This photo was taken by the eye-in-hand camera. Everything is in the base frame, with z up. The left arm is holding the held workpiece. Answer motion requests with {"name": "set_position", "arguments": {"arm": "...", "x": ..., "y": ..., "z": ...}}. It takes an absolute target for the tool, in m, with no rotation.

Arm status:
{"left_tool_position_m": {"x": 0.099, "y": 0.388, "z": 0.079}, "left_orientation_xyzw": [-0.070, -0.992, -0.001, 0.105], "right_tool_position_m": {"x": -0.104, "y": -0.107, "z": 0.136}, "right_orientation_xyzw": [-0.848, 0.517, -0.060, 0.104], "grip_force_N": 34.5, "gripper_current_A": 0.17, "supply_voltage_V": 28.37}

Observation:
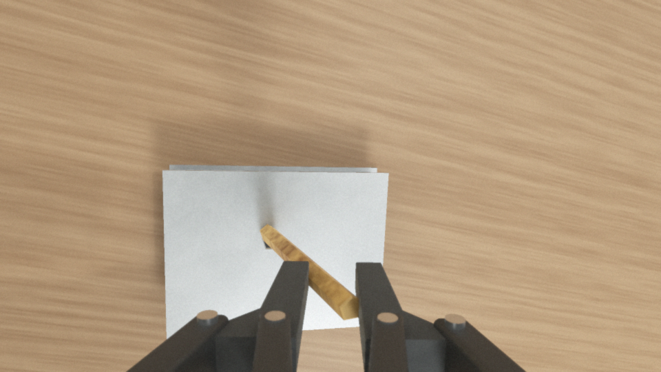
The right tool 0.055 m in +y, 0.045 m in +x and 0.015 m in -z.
{"name": "set_position", "arguments": {"arm": "right", "x": -0.059, "y": -0.052, "z": 0.121}}
